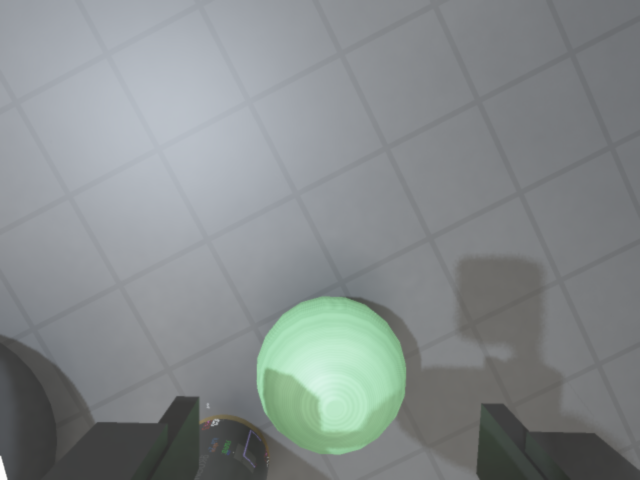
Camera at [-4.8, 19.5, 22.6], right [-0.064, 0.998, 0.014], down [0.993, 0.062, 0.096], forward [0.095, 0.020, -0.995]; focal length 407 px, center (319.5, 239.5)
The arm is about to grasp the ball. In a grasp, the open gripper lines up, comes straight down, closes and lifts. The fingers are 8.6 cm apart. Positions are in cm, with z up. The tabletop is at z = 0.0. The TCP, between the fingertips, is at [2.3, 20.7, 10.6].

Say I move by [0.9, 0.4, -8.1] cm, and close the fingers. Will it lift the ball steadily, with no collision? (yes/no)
yes

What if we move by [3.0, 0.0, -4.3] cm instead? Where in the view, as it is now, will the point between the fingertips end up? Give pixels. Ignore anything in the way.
[328, 443]

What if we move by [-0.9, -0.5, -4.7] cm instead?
[323, 350]

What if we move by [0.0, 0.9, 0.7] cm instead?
[371, 447]

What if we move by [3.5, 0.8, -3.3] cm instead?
[348, 469]

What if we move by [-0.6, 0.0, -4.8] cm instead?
[333, 354]

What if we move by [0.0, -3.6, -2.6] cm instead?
[238, 388]
